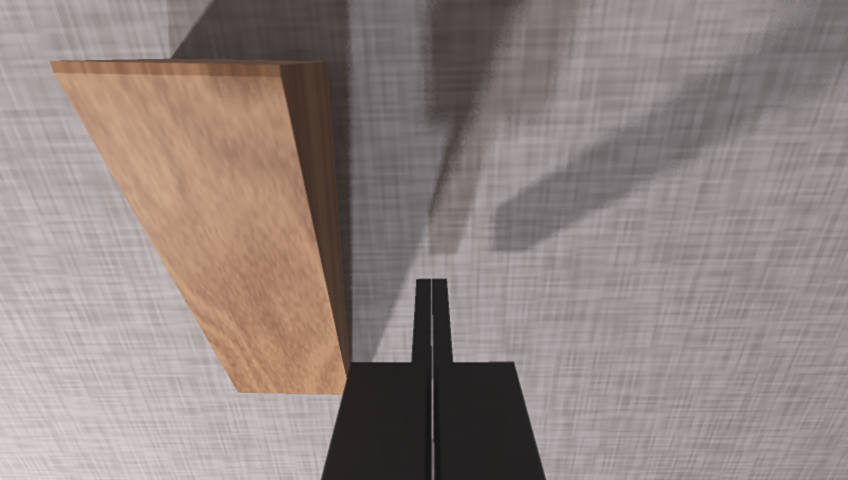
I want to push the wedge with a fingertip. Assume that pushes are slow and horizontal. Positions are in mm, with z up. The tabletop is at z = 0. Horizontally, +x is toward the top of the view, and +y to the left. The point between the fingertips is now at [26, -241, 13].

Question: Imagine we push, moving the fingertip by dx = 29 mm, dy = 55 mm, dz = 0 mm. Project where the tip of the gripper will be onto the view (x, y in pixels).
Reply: [226, 203]

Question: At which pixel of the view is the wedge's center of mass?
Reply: [253, 220]

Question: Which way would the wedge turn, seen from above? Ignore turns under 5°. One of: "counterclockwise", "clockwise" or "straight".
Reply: straight
